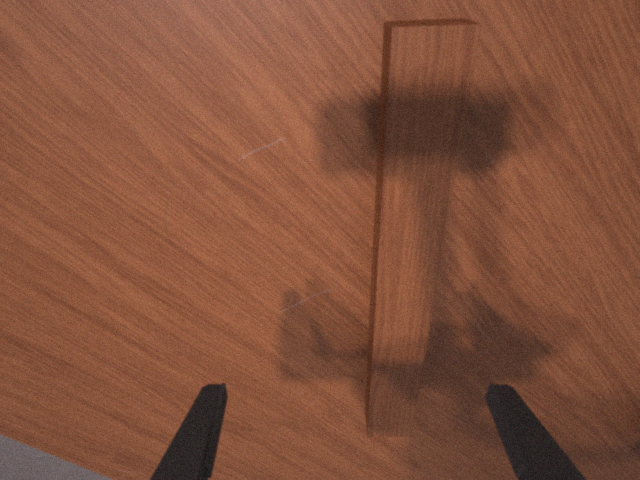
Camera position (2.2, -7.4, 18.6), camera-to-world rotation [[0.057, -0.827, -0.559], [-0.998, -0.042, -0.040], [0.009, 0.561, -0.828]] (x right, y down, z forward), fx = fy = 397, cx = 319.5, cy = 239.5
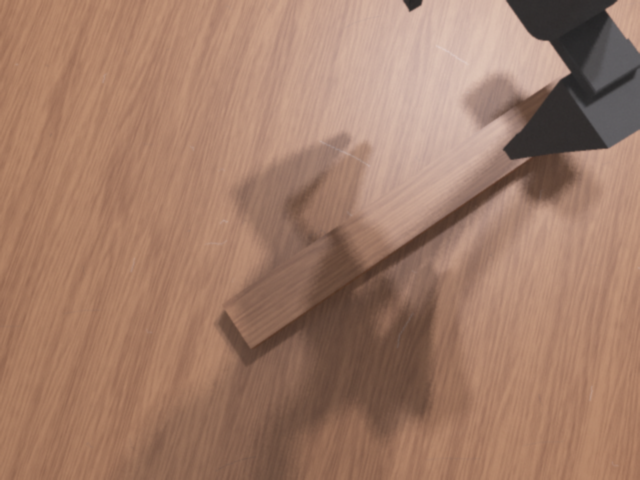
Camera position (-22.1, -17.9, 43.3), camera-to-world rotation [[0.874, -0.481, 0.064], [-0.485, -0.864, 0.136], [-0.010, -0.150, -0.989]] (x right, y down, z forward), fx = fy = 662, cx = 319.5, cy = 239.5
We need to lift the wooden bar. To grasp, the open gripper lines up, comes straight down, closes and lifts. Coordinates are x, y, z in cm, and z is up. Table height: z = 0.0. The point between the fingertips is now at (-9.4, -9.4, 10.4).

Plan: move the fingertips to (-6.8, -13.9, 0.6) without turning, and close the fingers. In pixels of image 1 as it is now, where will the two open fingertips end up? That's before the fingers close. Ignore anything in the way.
(347, 192) and (519, 193)

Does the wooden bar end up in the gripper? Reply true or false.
true

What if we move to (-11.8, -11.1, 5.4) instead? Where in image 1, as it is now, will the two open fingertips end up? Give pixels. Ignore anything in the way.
(286, 331) and (470, 332)

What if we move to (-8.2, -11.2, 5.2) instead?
(288, 269) and (492, 270)

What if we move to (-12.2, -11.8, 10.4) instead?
(295, 437) and (526, 436)
